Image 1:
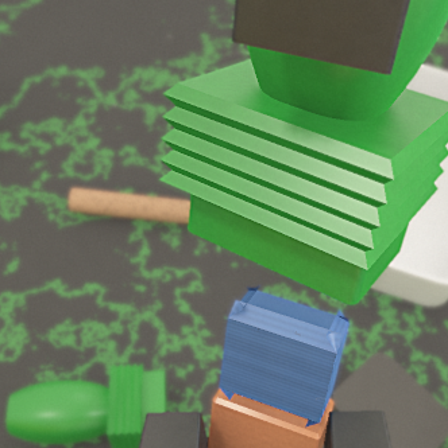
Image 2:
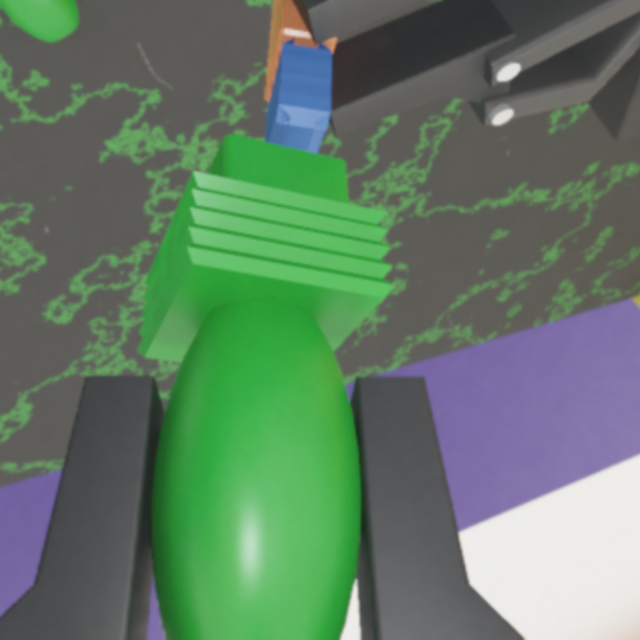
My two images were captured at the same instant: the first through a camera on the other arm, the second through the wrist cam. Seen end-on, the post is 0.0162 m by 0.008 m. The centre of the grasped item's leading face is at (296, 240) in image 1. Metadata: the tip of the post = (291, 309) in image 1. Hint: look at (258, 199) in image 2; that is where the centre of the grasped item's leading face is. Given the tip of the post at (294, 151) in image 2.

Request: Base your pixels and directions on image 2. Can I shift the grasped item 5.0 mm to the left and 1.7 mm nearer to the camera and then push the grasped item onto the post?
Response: Not yet. That move goes the wrong way. Swing the grasped item's back end 3.5° to the left, pivoting on its leading end. Twist it 10.2° anticlockwise, as seen from its back end. Move the grasped item 5.0 mm to the right and 1.7 mm nearer to the camera. Then push it straight on.
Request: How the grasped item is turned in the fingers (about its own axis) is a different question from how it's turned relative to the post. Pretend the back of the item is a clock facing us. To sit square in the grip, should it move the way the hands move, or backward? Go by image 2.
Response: It should move backward, 19.0°.
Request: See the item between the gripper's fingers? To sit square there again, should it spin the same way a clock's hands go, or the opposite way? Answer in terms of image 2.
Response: It should spin the opposite way to a clock's hands, by 19.0°.
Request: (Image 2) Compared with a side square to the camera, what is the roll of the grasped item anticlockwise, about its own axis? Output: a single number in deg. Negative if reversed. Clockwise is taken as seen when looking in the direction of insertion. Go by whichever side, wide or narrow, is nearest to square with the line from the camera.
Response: -18.1
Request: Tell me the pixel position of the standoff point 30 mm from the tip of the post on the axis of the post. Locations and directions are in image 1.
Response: (331, 103)
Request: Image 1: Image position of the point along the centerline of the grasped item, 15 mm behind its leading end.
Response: (315, 144)
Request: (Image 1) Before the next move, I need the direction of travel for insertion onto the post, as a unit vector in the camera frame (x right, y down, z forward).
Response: [-0.14, 0.86, 0.50]
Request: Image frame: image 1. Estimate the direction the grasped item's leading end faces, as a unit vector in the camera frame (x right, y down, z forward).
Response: [-0.15, 0.82, 0.55]
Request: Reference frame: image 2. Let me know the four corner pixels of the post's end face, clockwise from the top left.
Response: (278, 115), (328, 123), (308, 184), (262, 177)
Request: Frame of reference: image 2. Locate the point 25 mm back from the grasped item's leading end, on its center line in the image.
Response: (256, 351)
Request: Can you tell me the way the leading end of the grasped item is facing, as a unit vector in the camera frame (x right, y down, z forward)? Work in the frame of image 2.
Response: [0.00, -0.79, 0.61]
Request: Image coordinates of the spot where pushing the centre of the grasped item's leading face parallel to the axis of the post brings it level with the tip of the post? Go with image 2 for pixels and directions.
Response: (262, 156)
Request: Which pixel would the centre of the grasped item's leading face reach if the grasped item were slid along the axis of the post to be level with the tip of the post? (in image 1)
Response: (287, 288)
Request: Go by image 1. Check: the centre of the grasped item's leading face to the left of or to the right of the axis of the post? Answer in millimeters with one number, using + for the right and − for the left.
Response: -1.2
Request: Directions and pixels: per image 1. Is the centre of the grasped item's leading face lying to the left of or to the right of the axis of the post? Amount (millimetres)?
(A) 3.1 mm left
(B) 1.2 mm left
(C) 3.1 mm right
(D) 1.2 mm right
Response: B
